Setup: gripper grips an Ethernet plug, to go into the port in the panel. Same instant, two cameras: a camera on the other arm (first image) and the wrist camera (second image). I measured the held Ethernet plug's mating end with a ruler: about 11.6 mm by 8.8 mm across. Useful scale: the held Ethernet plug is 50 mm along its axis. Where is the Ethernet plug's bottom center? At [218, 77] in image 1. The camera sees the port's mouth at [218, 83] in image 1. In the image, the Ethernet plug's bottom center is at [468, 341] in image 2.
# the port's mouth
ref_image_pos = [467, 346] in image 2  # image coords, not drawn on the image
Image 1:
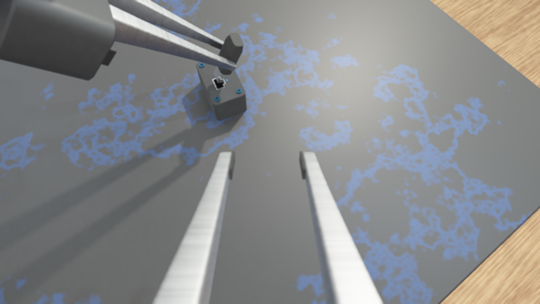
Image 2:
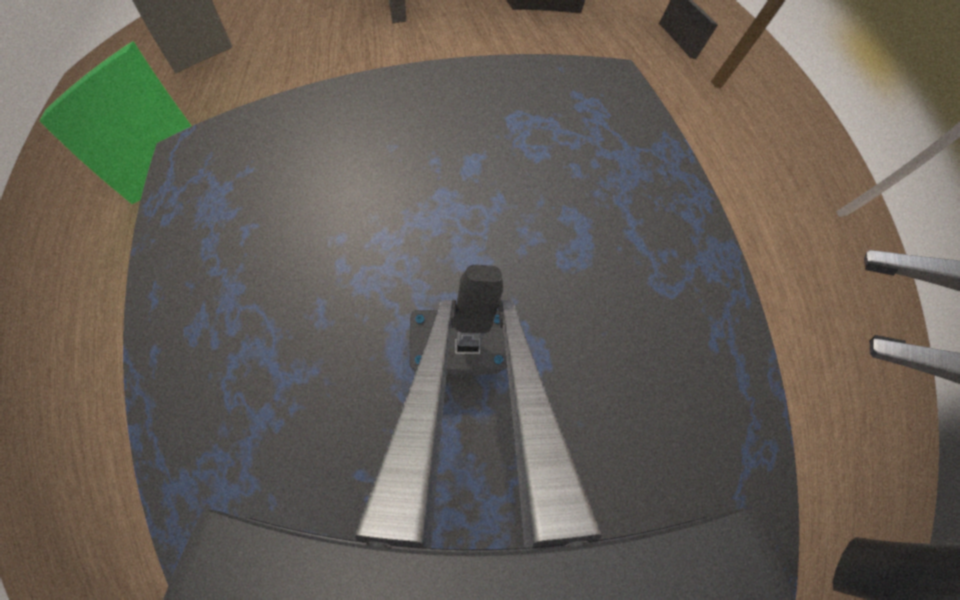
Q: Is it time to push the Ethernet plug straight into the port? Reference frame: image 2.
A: Not yet. Tilt the Ethernet plug's top 4° to the left and 23° toward the bottom of the picture, pivoting on its bottom. Move the Ethernet plug 1 mm toward the bottom of the picture. Then slide it straight in.
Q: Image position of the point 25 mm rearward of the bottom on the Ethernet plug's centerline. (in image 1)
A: [227, 59]
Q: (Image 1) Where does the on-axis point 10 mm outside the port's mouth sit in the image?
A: [217, 76]
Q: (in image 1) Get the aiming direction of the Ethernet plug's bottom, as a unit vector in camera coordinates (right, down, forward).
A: [-0.41, 0.45, 0.79]
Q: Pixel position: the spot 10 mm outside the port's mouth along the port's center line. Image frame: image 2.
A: [468, 343]
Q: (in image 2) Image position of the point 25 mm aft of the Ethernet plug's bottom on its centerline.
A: [475, 311]
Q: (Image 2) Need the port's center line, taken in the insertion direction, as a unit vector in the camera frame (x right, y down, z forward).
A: [-0.09, 0.28, 0.96]
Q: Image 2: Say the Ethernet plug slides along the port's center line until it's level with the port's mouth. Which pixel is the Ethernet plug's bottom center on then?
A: [467, 343]
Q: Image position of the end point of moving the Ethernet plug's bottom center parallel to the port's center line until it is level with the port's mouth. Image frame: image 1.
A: [219, 83]
